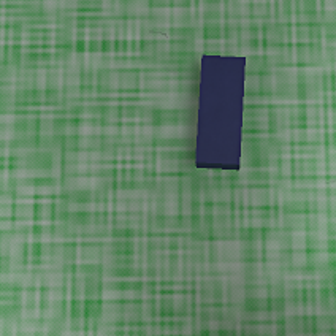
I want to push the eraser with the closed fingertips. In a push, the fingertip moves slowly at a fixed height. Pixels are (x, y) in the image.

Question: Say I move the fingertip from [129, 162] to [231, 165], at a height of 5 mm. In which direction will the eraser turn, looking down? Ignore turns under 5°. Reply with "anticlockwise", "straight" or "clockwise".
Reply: anticlockwise
